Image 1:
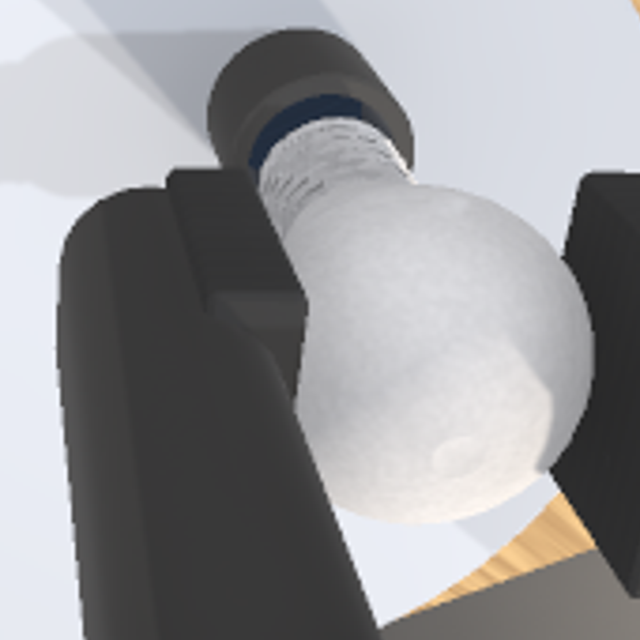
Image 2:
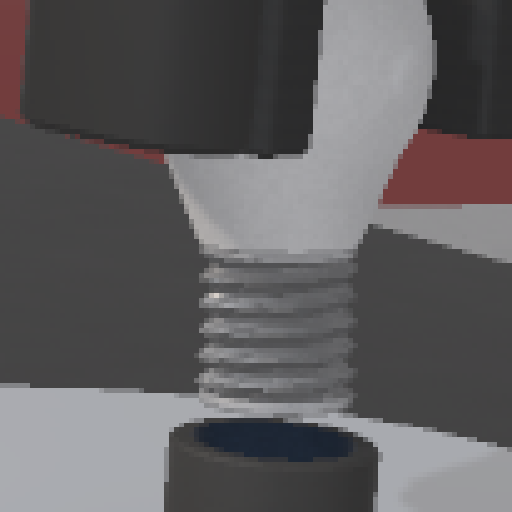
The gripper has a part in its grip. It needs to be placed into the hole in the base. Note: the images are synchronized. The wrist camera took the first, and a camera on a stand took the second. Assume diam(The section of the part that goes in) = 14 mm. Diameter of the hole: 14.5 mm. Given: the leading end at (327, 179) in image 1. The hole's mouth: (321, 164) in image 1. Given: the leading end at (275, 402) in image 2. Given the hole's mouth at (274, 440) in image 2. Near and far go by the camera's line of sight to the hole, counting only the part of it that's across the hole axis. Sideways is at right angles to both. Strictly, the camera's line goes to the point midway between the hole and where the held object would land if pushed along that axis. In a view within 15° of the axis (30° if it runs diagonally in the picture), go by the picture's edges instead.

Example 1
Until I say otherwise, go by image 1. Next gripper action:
Swing the part's back end 3° toward the camera, pivoting on its leading end. Then guide it straight in.
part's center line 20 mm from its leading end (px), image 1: (377, 286)
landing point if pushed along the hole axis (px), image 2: (272, 439)
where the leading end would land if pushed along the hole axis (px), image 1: (320, 166)
